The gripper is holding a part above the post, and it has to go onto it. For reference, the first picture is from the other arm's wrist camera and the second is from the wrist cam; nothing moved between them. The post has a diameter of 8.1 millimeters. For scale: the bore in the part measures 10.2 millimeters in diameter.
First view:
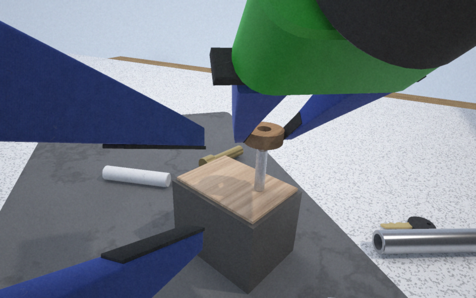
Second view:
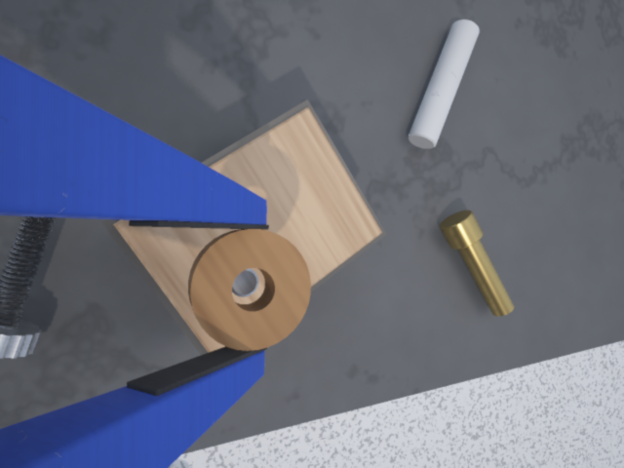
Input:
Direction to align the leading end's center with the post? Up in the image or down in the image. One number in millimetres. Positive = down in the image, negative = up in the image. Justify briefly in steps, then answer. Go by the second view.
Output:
Leading end at (245, 284), post at (244, 282)
Gap along the axis ≈ 5.7 mm
Pushed straight on, it lands at (241, 281)
Its miss has a component of 0.8 px up in the image
Scale that way ≈ 3.7 px/mm
Offset = 0.8 / 3.7 = 0.2 mm
=> 0.2
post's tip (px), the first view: (262, 148)
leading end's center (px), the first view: (263, 141)
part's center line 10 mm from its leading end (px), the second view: (253, 289)
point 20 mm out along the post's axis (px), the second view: (261, 293)
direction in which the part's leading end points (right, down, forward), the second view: [-0.35, -0.01, 0.94]
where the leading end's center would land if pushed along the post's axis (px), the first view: (262, 148)
